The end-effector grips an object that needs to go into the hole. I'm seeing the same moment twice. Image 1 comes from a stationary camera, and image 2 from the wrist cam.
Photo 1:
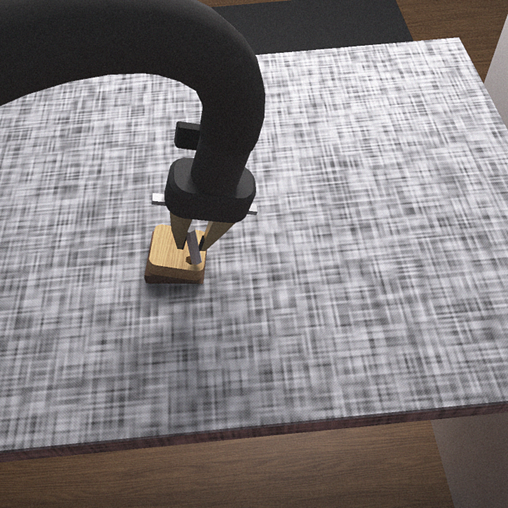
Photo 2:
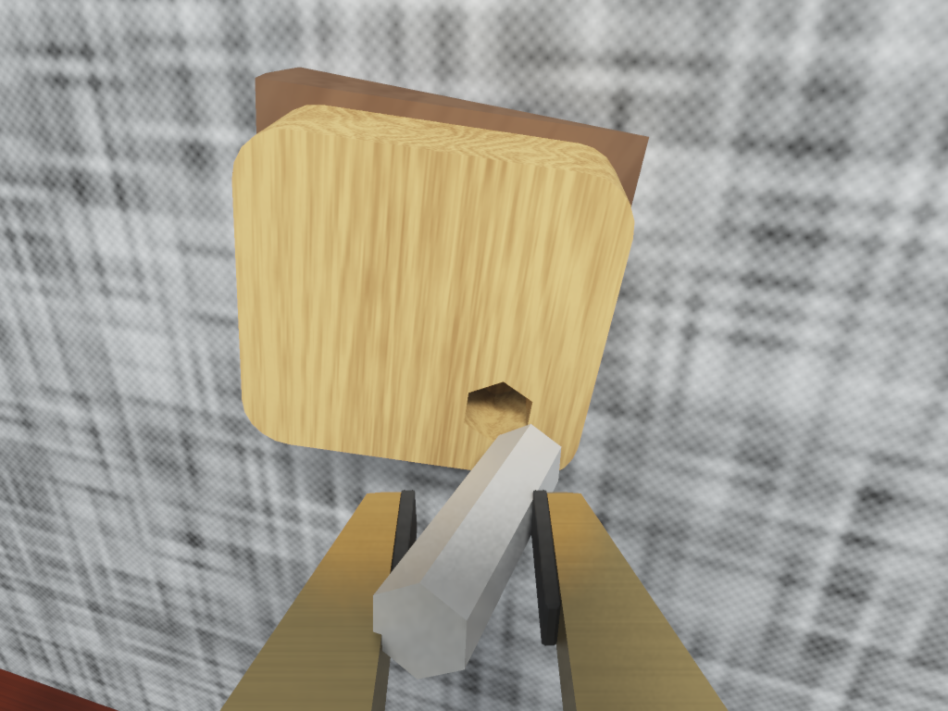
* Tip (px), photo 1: (196, 261)
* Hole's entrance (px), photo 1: (190, 260)
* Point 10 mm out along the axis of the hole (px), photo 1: (192, 254)
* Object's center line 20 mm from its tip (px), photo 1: (193, 247)
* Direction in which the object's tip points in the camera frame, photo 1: [0.09, 0.73, 0.68]
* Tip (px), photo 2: (528, 458)
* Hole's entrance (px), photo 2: (497, 412)
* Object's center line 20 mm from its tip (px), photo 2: (493, 513)
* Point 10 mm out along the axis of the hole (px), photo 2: (496, 447)
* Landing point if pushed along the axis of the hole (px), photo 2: (527, 437)
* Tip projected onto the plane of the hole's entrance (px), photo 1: (196, 264)

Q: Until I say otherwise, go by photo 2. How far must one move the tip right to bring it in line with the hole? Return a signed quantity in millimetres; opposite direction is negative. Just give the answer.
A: -5.5

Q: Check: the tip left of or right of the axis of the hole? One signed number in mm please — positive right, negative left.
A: 5.5

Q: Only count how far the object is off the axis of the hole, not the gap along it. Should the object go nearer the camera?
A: Yes

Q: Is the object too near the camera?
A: No

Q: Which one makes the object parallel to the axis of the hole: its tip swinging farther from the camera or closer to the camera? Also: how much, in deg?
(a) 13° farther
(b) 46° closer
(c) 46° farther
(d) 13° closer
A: d

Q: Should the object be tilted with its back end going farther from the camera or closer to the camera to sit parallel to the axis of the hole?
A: Farther

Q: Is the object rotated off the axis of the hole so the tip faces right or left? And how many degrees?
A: 16° right

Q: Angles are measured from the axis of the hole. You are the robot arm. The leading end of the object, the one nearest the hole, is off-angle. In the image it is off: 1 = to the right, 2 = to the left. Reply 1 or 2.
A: 1

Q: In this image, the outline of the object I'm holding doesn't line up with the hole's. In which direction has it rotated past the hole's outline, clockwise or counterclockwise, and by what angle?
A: Counterclockwise, 7°.

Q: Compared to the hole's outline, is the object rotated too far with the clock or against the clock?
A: against

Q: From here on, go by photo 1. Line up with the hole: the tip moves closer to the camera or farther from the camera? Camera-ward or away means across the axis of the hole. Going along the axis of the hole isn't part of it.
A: Farther

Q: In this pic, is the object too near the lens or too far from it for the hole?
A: Too near
